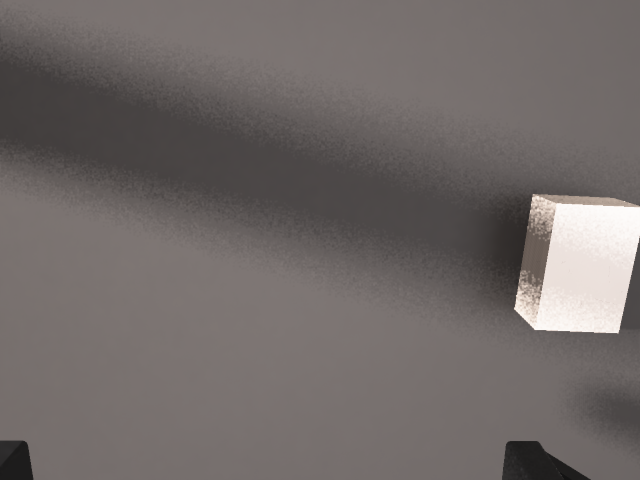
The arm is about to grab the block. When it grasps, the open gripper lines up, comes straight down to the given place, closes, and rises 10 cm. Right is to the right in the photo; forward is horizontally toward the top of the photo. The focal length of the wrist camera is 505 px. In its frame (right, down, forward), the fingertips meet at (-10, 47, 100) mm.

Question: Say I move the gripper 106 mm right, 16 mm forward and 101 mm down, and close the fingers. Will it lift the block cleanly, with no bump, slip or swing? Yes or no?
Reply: Yes

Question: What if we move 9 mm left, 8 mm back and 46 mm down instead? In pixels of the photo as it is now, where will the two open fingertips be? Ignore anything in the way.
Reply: (92, 390) and (409, 390)
